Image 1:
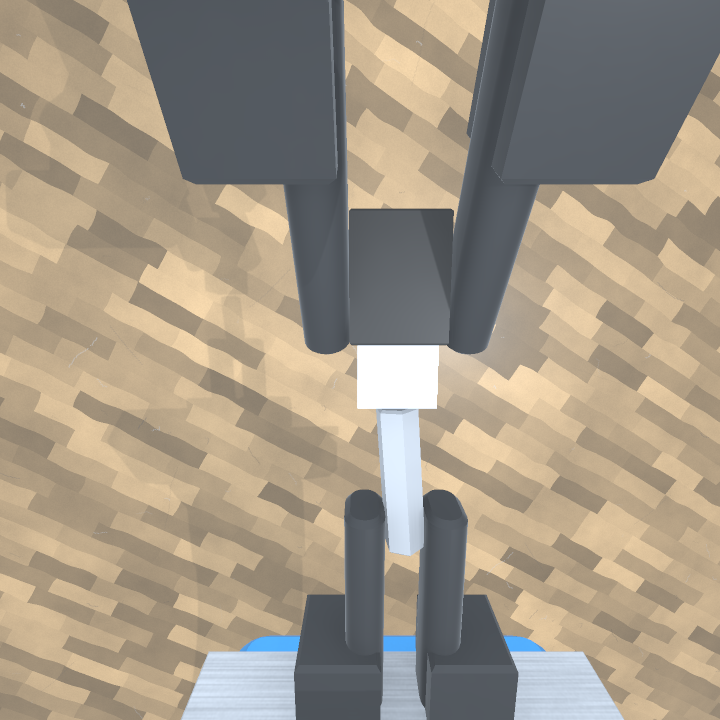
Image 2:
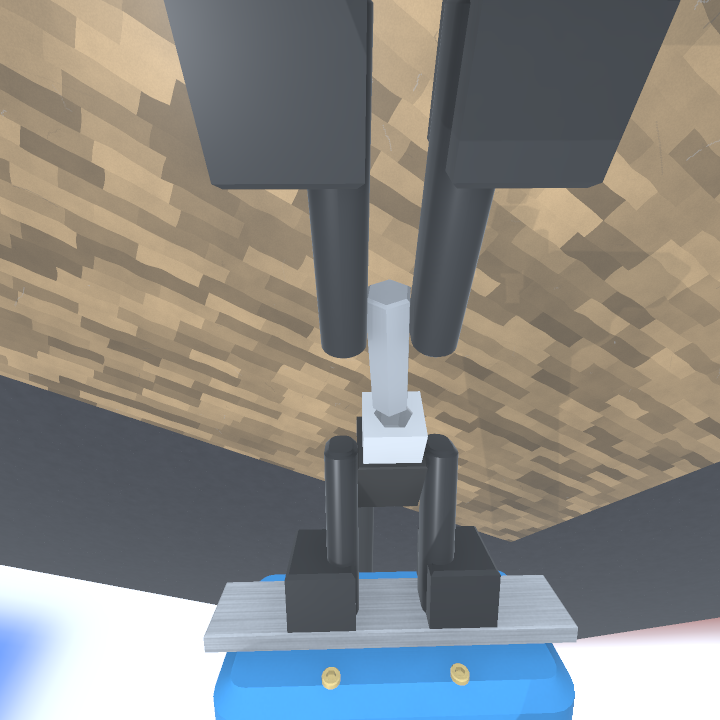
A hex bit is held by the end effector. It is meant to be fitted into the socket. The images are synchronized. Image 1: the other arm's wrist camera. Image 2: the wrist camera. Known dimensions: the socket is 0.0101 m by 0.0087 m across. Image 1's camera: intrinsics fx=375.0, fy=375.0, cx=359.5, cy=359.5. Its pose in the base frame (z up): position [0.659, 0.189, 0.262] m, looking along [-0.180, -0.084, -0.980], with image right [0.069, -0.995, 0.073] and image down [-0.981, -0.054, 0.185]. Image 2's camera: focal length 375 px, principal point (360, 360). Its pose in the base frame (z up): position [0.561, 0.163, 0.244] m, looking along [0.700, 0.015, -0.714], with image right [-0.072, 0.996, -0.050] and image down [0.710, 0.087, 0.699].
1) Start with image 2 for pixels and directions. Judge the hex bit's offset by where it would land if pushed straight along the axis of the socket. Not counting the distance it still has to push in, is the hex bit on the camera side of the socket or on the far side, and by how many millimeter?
On the far side, 1.7 mm.

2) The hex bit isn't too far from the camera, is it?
Yes, it is.

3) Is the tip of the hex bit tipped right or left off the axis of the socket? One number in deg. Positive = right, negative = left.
+4

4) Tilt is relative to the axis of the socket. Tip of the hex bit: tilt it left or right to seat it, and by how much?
Left by 4°

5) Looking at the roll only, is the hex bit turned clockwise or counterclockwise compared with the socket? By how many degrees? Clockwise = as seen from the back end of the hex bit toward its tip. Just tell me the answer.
counterclockwise, 21°

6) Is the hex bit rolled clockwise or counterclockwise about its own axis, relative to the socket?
counterclockwise

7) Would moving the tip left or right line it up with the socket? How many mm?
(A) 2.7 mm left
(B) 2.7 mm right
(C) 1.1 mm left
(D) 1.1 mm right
D

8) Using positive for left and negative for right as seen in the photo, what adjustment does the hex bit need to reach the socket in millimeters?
-1.1 mm
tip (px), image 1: (396, 405)
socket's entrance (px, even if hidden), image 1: (393, 398)
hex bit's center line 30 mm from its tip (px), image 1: (403, 528)
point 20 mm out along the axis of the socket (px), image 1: (392, 485)
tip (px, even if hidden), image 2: (390, 402)
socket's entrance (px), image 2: (393, 413)
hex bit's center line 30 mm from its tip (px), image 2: (388, 309)
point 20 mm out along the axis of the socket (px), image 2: (399, 358)
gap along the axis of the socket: 2.0 mm
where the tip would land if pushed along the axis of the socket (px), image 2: (389, 407)
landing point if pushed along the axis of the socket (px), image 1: (396, 396)
